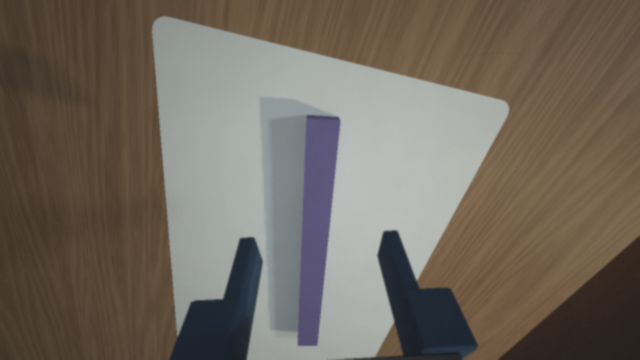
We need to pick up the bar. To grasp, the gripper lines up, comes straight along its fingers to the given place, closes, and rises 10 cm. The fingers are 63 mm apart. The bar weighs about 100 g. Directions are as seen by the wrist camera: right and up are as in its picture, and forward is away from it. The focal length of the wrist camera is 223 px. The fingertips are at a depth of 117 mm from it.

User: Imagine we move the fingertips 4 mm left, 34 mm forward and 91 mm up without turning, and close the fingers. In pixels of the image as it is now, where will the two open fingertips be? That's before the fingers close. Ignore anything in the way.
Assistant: (267, 98) and (360, 94)

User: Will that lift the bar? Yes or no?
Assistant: No

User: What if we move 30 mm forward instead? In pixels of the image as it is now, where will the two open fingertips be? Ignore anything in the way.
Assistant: (272, 235) and (367, 230)

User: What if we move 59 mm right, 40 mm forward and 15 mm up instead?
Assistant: (358, 210) and (447, 206)

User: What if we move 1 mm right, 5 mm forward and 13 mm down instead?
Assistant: (264, 269) and (379, 263)

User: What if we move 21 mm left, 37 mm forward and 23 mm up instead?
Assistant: (244, 199) and (335, 195)
